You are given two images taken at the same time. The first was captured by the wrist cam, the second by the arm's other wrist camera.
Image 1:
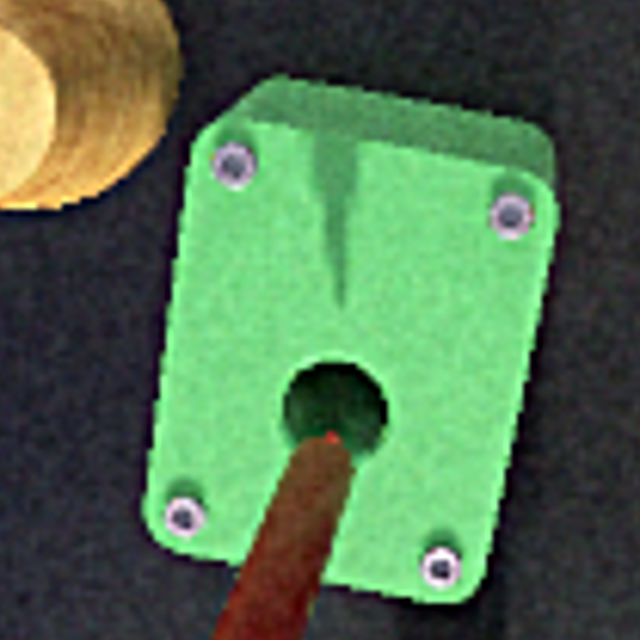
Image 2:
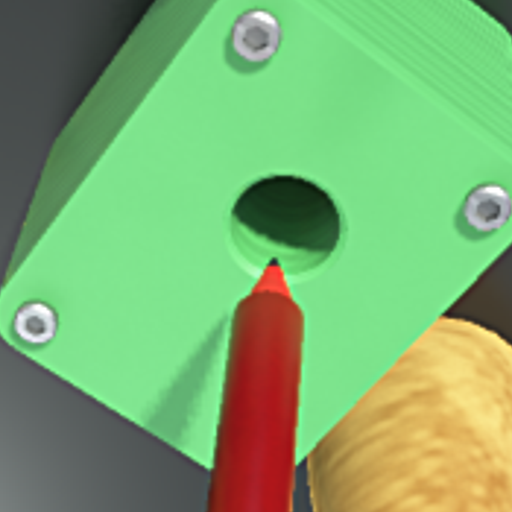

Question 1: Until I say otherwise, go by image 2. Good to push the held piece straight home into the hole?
Yes. It's lined up and straight, so push it straight in.
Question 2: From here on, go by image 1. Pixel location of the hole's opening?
(334,411)
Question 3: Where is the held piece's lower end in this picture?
(334,434)
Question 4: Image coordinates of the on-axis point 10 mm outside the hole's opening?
(325,436)
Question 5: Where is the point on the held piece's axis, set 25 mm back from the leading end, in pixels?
(308,505)
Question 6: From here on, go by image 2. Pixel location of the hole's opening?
(284,229)
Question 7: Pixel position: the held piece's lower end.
(274,260)
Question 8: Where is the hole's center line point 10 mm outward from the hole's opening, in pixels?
(279,272)
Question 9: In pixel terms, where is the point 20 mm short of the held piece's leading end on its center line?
(264,355)
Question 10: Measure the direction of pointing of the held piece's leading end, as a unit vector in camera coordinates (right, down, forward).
[0.06, -0.64, 0.77]
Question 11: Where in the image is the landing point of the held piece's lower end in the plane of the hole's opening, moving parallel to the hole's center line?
(278,224)
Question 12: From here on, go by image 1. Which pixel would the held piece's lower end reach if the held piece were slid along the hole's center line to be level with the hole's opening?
(341,414)
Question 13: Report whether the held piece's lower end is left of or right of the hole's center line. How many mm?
1.0 mm right
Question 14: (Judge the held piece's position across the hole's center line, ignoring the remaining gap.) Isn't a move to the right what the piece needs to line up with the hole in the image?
No
